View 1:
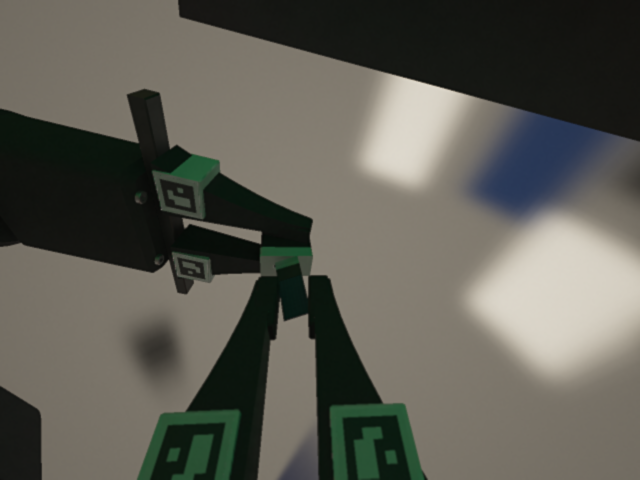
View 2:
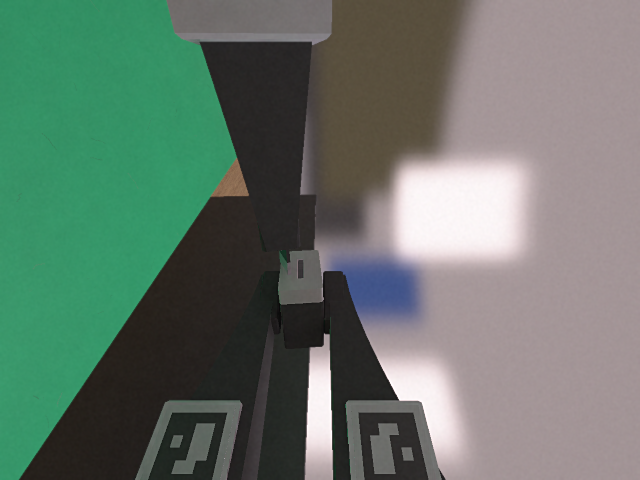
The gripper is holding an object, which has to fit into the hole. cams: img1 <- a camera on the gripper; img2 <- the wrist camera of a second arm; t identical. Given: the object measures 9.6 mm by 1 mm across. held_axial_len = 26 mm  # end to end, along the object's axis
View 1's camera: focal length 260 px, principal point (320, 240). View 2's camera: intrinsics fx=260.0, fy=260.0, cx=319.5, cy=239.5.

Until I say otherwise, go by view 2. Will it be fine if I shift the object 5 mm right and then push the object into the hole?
Not yet. Swing the object's back end 6° toward the camera, pivoting on its tip. Turn it 19° clockwise, as seen from its back end. Then make that move, and guide it straight in.

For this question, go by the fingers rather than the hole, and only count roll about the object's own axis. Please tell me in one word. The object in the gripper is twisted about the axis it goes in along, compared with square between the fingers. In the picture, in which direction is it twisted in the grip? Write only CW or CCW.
CCW

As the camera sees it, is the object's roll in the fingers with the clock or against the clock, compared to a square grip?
against the clock
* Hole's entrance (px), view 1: (286, 266)
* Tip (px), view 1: (286, 259)
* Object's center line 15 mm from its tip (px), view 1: (292, 289)
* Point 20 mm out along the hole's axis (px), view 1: (288, 307)
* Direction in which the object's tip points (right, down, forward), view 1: [-0.23, -0.66, 0.71]
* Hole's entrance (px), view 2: (300, 268)
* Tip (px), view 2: (285, 267)
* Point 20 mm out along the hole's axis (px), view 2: (296, 208)
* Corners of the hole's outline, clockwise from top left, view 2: (298, 259), (302, 259), (303, 277), (297, 277)
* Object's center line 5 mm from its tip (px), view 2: (284, 253)
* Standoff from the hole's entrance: 1 mm
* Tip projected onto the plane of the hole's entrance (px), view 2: (285, 269)
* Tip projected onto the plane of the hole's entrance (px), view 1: (286, 258)
